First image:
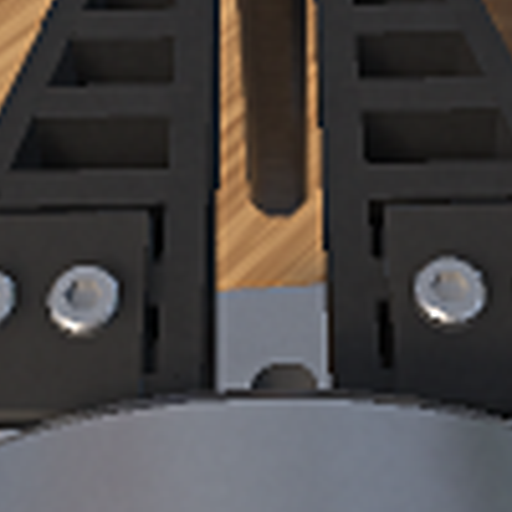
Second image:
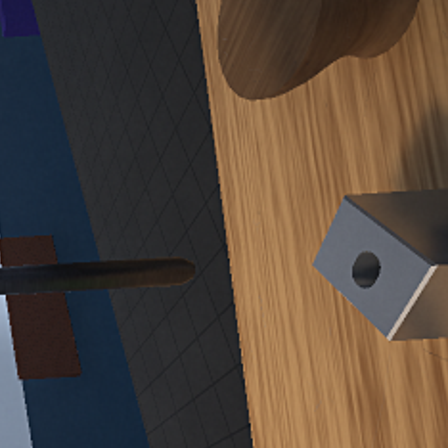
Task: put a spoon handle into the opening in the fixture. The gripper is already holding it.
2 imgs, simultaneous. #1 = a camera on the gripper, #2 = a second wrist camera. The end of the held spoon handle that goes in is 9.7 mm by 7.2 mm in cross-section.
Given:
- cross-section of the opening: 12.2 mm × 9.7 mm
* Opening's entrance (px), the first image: [284, 389]
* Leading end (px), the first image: [279, 206]
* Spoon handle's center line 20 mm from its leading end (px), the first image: [276, 132]
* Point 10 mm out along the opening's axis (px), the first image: [283, 362]
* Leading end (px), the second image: [191, 270]
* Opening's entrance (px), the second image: [365, 269]
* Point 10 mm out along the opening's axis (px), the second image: [333, 271]
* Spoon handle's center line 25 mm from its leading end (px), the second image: [112, 274]
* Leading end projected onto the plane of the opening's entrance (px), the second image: [355, 260]
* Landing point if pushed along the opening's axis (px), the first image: [284, 363]
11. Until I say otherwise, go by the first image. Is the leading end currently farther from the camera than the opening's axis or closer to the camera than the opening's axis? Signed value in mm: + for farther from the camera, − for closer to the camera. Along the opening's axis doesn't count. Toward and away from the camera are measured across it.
5
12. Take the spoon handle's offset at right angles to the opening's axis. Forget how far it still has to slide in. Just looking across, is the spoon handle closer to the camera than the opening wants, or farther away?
farther away
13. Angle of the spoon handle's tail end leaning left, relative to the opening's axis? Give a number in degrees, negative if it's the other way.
0.2
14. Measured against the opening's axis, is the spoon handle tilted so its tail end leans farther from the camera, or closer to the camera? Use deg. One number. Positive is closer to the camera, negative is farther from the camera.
-0.7
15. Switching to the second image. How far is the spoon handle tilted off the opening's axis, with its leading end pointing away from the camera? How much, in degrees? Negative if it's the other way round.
-0.6
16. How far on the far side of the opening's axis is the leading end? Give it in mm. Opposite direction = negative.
4
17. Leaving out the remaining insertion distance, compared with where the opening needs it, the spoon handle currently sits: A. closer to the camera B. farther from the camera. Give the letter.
B
